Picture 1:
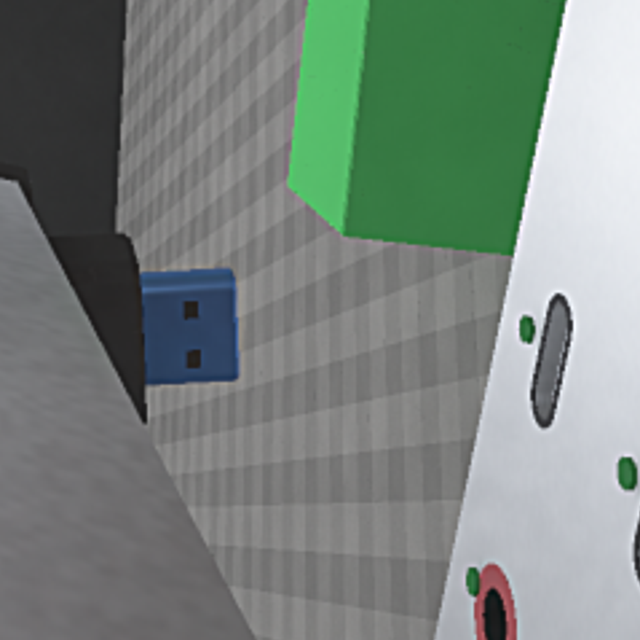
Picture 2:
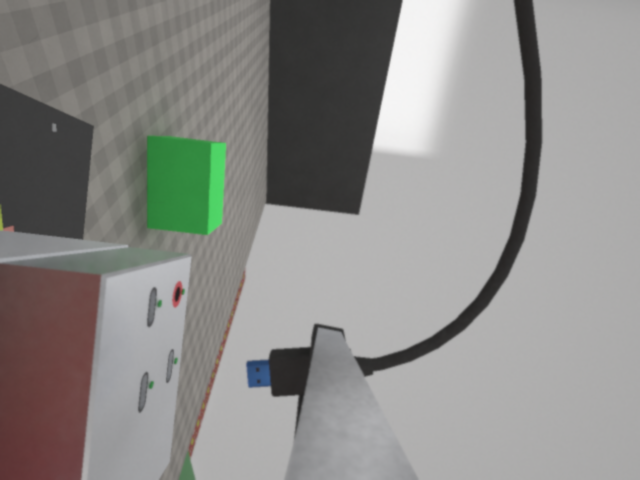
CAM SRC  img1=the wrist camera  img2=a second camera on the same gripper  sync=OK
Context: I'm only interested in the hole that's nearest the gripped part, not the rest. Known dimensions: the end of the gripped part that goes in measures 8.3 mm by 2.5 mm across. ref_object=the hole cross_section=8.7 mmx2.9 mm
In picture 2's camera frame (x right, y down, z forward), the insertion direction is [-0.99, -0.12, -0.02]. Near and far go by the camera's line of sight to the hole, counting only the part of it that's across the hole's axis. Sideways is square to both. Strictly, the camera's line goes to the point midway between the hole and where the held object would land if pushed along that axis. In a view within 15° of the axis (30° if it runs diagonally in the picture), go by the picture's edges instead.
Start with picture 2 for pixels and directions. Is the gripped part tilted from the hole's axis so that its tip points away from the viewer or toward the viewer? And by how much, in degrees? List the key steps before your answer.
If it were straight, the gripped part would be seen about 83° from end-on
It's seen about 79° from end-on
Its rear end leans 83 - 79 = 4° toward the viewer, so its tip points away from the viewer
Final answer: away, 4 deg
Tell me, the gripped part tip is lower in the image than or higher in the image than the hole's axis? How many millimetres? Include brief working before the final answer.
Tip at [247, 374], hole at [169, 366]
Gap along the axis ≈ 23.0 mm
Pushed straight in, it lands at [170, 365]
Its miss has a component of 0.2 px toward the top of the picture
Scale that way ≈ 3.64 px/mm
Offset = 0.2 / 3.64 = 0.1 mm
Final answer: higher, 0.1 mm
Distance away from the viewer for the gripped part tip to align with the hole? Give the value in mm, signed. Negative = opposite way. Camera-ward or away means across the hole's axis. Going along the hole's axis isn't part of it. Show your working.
Picture 2: tip at [247, 374], hole at [169, 366]
Picture 1: tip at [235, 324], hole at [551, 361]
Let g be the gap along the axis, d the offset away from picture 2's camera, and s the offset downward in picture 2
s ≈ -0.1 mm
In picture 2 it looks 22.0 mm out along the axis: 0.95 g + 0.3 d = 22.0
In picture 1 it looks -0.1 mm across the axis (down is positive): -0.78 d - 0.63 s = -0.1
Solving: g = 23.1 mm, d = 0.2 mm
Final answer: -0.2
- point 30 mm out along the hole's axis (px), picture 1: [139, 314]
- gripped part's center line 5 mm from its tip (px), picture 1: [166, 327]
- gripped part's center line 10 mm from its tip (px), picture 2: [281, 372]
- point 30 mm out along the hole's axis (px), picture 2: [271, 377]
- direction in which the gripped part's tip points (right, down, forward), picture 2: [-1.00, 0.06, -0.01]
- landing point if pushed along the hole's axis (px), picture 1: [550, 359]
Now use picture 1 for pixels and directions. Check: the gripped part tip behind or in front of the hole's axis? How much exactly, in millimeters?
behind, 0.1 mm
